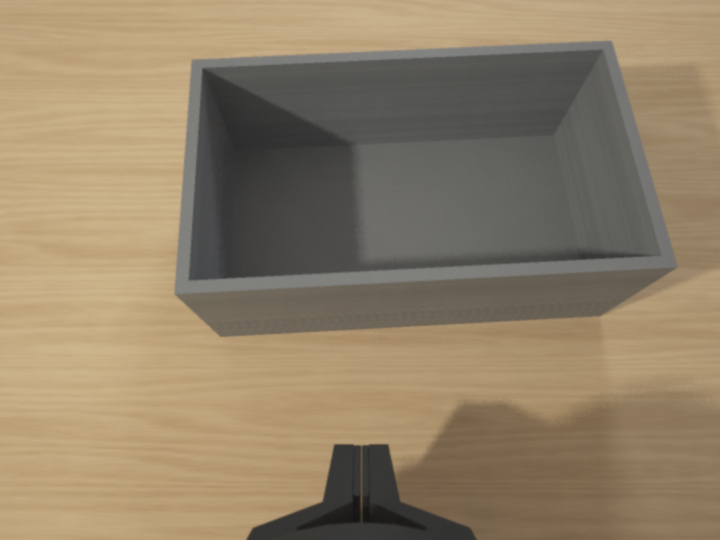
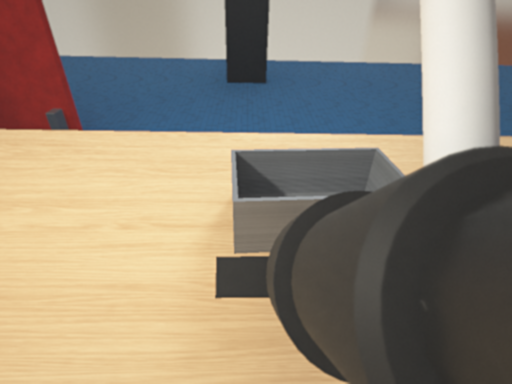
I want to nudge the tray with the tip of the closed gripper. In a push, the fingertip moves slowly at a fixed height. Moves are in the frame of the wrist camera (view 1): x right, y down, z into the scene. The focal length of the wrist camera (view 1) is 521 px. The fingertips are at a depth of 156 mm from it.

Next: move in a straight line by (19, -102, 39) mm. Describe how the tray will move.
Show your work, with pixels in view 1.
The push goes from (361, 473) to (413, 160).
In view 1, it goes mostly up.
The center of mass is at (406, 203). Projected to the push's height, it's at (409, 186).
The push's line passes through the center of mass.
Pushing up, through the center of mass, slides it with almost no turn.
Answer: It slides along with almost no turn.
